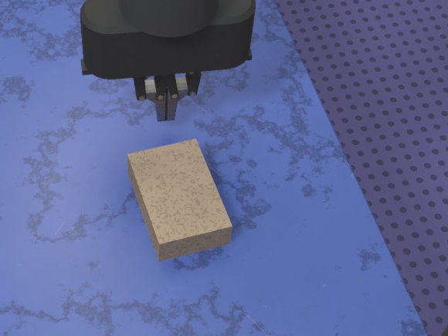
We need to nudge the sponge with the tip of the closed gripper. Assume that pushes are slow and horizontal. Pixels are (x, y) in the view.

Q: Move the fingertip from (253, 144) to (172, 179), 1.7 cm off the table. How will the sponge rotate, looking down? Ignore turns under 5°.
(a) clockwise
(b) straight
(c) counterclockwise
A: c
